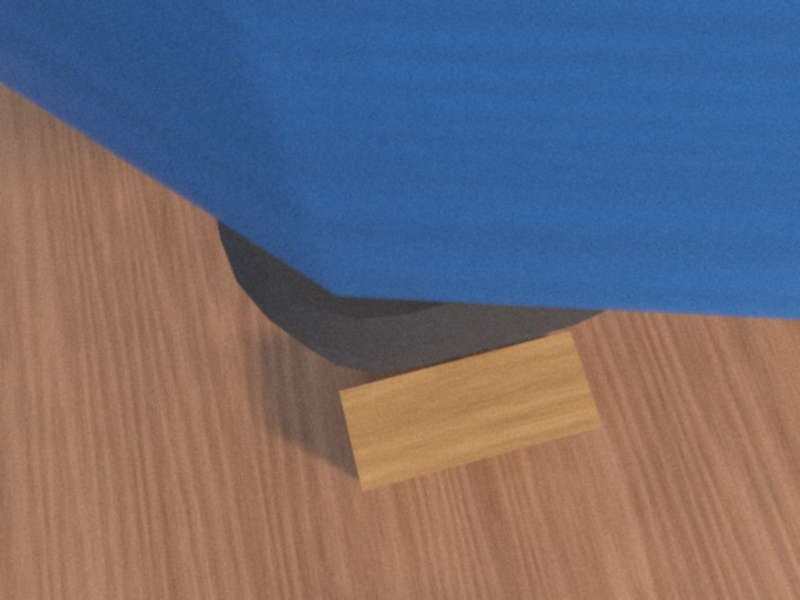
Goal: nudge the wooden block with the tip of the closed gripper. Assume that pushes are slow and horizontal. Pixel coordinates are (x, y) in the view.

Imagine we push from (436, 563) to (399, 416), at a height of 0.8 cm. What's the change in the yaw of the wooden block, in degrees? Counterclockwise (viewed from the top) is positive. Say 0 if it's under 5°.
-29
